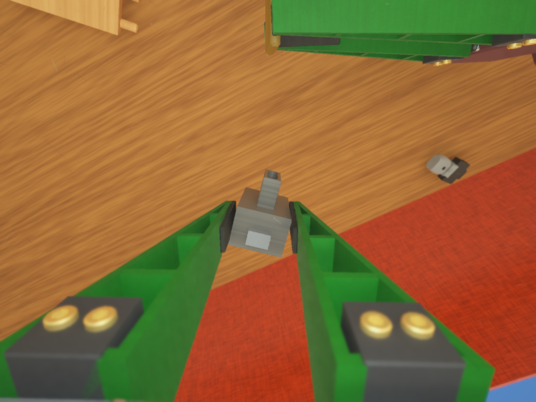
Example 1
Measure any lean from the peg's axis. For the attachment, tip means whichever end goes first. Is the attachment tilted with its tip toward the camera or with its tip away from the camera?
It's tilted 3° with its tip away from the camera.

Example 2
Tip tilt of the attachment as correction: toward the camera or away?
As correction, the tip should be tilted 3° toward the camera.

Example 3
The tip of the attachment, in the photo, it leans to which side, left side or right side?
right

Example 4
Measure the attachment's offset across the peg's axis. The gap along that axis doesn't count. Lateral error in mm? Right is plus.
1 mm

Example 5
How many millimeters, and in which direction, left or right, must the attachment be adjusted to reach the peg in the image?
1 mm, left

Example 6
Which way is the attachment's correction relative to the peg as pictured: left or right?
Left
